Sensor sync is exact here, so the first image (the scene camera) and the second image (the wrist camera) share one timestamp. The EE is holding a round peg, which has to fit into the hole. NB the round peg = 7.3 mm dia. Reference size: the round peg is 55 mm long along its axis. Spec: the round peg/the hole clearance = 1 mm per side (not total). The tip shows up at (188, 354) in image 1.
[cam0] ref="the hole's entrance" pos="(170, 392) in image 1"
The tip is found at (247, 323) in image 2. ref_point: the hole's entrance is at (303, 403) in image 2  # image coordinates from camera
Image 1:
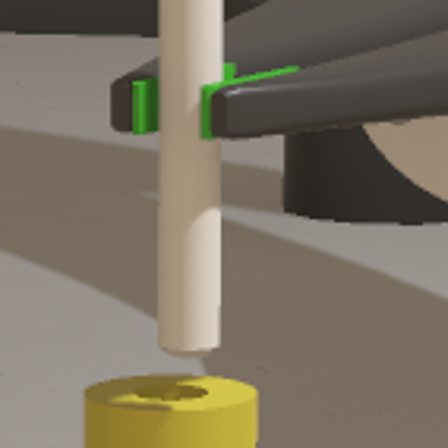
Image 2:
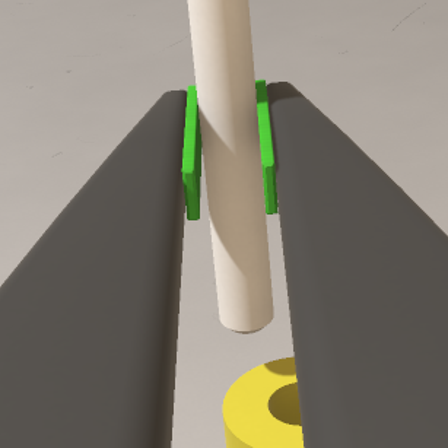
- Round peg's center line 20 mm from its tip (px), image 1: (189, 189)
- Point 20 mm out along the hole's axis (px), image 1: (171, 233)
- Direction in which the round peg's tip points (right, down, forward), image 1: [-0.03, 0.99, 0.15]
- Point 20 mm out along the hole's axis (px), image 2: (293, 269)
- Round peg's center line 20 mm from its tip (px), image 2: (235, 191)
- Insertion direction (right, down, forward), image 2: [0.09, 0.93, 0.36]
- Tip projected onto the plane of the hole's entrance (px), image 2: (251, 367)
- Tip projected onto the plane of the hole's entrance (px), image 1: (188, 411)
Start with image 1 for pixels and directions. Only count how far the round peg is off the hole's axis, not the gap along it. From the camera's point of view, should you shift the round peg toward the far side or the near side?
The far side
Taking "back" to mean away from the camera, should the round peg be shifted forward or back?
back
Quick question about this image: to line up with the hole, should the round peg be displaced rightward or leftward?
It should be displaced leftward.
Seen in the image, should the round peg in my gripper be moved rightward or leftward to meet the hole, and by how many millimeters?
Leftward, 2.1 mm
